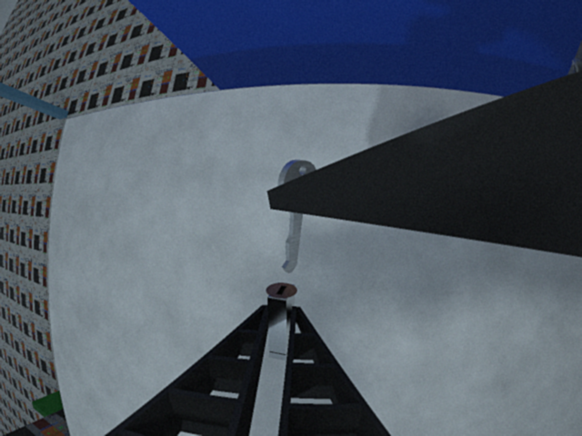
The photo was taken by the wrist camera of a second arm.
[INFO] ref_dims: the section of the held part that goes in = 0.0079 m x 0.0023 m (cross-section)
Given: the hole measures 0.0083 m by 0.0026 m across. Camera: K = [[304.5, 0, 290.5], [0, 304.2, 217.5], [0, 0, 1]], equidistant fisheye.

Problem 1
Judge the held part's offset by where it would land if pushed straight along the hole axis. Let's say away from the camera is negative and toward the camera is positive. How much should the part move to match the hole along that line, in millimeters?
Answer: +10 mm

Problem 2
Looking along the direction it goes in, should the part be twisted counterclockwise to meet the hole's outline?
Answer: Yes.

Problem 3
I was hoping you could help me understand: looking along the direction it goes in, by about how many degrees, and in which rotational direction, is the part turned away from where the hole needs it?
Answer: 29° clockwise

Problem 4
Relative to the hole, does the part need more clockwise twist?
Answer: No.

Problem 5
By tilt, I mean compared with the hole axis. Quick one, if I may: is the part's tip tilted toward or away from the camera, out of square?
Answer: Toward

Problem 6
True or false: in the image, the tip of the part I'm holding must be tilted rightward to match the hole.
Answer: True

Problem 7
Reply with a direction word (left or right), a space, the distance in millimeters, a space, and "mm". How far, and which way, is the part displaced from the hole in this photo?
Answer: right 3 mm

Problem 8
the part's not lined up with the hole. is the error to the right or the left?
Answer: to the right
